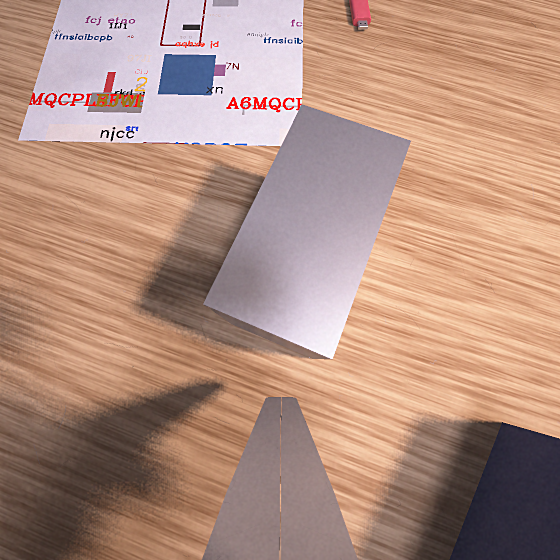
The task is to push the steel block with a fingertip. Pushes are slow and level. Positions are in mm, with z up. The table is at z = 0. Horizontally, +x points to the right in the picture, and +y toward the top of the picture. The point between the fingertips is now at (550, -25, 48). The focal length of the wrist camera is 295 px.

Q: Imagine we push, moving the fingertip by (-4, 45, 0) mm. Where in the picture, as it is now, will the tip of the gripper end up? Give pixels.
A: (272, 298)

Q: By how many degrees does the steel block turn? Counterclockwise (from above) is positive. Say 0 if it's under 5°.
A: -6
